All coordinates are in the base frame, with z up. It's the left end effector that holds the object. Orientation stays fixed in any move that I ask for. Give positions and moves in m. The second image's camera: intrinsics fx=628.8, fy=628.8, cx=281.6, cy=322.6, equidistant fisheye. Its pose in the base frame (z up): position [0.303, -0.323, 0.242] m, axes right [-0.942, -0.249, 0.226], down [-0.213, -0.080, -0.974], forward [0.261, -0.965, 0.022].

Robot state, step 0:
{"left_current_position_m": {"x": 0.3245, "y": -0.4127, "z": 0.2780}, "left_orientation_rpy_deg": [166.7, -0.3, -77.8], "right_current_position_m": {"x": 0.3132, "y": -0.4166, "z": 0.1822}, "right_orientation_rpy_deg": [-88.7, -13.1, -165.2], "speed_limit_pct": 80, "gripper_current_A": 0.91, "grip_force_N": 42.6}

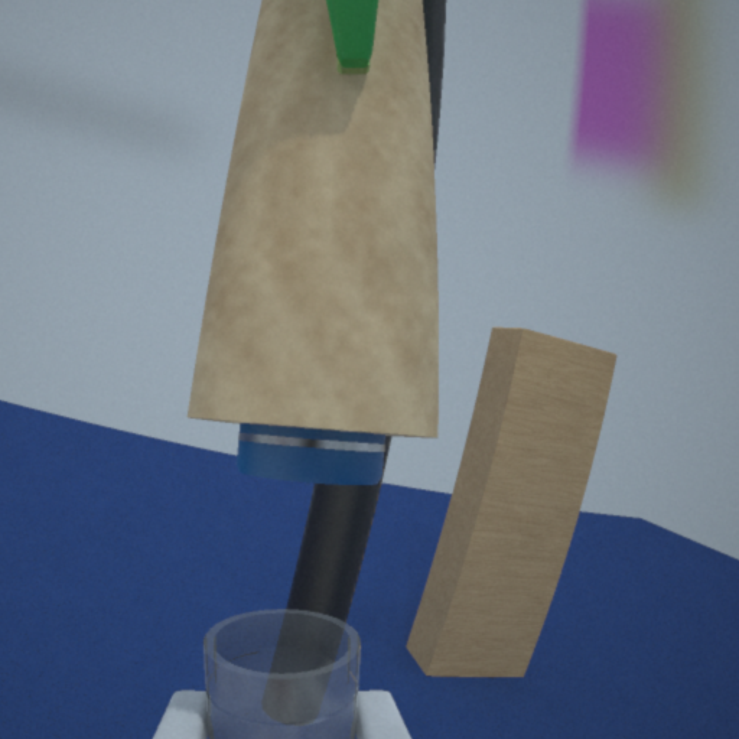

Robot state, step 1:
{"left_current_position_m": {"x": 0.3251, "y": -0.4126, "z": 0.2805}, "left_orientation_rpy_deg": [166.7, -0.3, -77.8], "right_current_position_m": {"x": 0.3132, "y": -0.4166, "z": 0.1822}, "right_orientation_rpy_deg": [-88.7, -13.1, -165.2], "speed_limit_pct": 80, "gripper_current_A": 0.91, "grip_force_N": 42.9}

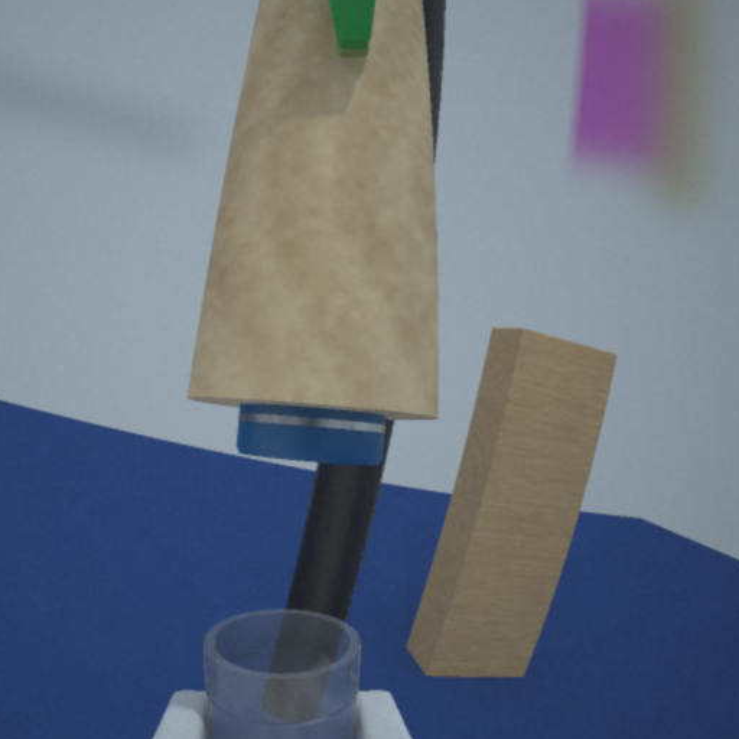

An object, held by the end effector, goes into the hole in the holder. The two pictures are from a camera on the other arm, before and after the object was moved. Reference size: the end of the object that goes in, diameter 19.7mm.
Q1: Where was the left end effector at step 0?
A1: {"x": 0.3245, "y": -0.4127, "z": 0.2780}
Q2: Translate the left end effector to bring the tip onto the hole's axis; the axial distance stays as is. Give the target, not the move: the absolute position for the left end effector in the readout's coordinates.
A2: {"x": 0.3297, "y": -0.4166, "z": 0.2797}
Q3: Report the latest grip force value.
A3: 42.9 N
